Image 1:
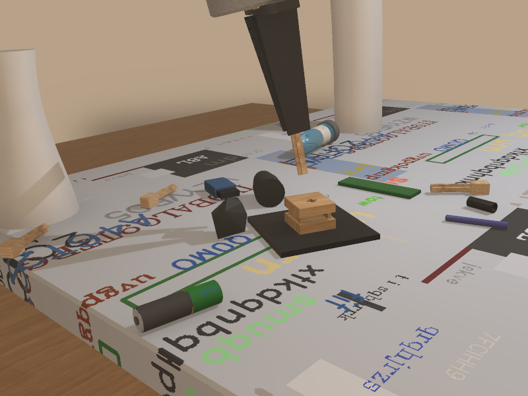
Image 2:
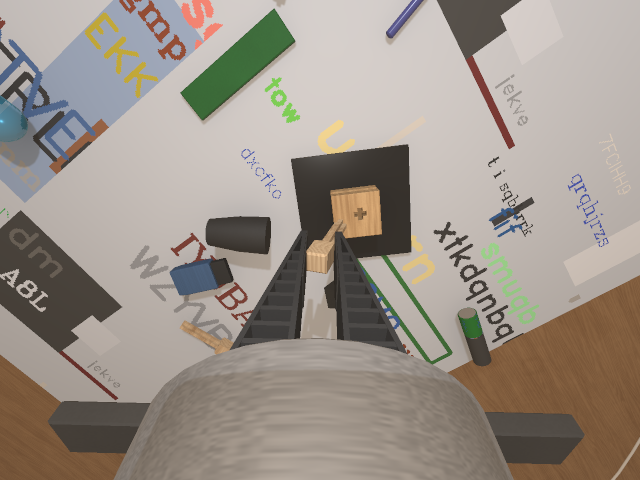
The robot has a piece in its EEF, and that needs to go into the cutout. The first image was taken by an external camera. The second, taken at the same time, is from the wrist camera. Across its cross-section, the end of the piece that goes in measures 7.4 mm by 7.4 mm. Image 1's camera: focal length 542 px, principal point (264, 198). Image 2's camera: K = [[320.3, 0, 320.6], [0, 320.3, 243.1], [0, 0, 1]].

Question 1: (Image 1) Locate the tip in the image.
(303, 174)

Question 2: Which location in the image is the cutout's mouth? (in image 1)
(311, 200)

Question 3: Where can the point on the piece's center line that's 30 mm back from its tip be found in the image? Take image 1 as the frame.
(295, 136)

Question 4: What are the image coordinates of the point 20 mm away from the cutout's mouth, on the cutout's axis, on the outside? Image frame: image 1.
(310, 175)

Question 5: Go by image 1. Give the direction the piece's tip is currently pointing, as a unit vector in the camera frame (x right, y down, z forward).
[0.19, 0.98, 0.06]

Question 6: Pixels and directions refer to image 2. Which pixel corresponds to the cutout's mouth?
(360, 214)

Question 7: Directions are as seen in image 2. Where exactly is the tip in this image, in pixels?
(340, 225)

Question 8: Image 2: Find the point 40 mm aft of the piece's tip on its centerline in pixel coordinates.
(321, 254)

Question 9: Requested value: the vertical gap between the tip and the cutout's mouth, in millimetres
17.1 mm

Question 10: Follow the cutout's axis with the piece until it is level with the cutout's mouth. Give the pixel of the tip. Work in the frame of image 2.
(339, 217)

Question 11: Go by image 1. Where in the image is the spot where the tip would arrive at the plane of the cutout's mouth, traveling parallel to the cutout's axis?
(303, 195)

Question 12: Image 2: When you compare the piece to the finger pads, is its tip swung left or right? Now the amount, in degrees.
right, 16 degrees

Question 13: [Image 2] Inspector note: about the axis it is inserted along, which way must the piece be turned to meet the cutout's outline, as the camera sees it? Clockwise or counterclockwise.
counterclockwise

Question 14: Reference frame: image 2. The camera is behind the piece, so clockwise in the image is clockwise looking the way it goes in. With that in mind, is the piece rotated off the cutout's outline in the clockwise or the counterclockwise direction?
It's rotated off in the clockwise direction.

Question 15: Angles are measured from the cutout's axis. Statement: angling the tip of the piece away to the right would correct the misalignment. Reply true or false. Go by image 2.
false

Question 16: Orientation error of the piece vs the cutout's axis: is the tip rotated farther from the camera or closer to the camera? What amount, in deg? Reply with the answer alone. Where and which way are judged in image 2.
0 degrees

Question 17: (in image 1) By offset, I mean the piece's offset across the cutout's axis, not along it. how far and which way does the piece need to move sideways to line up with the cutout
5.8 mm right

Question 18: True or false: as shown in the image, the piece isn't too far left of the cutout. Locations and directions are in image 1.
False

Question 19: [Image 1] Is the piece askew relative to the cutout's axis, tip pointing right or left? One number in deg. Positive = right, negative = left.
9

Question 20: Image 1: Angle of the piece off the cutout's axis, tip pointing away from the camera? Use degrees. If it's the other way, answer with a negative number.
-14
